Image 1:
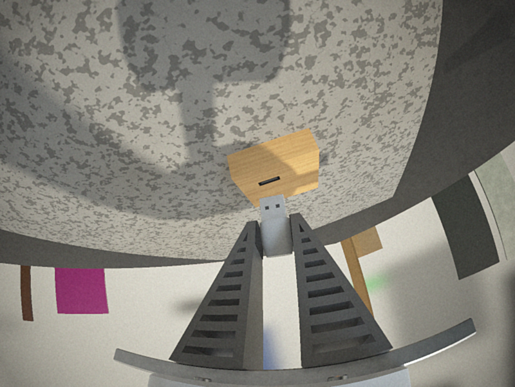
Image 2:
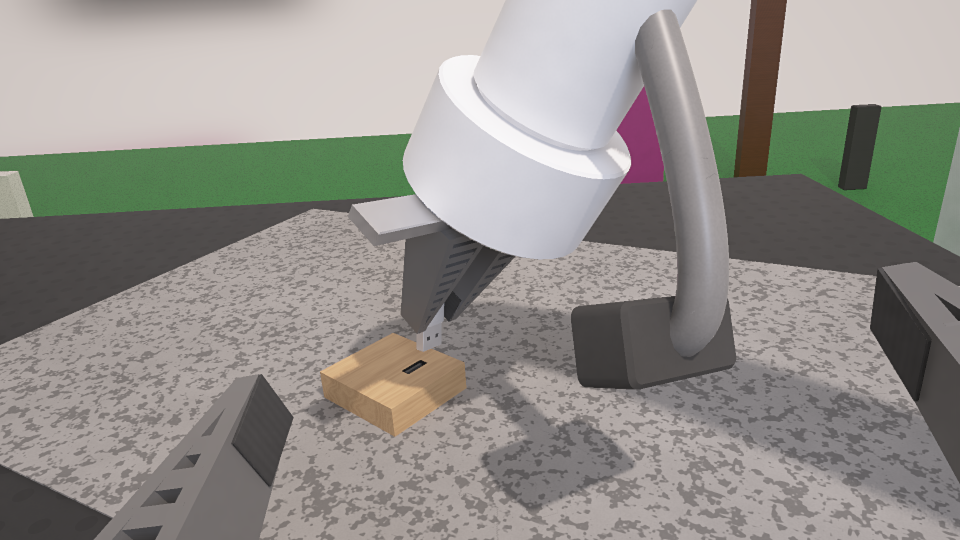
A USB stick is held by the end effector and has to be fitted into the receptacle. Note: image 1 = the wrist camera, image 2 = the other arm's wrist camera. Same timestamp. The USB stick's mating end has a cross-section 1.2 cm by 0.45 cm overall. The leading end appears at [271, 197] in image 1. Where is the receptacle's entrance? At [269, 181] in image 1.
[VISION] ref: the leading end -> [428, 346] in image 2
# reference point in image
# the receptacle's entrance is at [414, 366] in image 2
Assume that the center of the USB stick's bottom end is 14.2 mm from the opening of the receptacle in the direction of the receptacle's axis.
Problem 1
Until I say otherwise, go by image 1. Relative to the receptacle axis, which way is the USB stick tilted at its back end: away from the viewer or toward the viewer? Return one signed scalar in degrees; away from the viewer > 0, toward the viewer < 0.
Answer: 0.2
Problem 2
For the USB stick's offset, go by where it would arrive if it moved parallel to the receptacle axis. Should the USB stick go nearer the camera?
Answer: No
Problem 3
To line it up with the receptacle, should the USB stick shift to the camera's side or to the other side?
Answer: the other side
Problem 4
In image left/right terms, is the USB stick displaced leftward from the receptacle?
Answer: Yes
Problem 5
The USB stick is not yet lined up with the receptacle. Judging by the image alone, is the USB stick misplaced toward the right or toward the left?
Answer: Toward the left
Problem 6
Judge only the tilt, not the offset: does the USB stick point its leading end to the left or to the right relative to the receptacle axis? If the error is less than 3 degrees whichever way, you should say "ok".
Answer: right
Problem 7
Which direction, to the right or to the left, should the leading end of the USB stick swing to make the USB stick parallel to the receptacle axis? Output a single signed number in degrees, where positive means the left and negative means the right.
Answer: 7.5
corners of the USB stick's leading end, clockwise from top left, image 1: [258, 198], [282, 193], [284, 196], [260, 201]
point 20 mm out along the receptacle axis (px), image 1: [278, 213]
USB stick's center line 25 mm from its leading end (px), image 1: [278, 247]
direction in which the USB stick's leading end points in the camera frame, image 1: [-0.10, -0.92, 0.38]
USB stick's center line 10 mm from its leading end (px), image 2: [429, 326]
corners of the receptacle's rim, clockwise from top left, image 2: [401, 370], [420, 359], [427, 362], [408, 374]
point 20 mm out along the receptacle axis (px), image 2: [410, 329]
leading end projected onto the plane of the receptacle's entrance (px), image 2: [431, 373]
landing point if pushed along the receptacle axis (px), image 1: [264, 173]
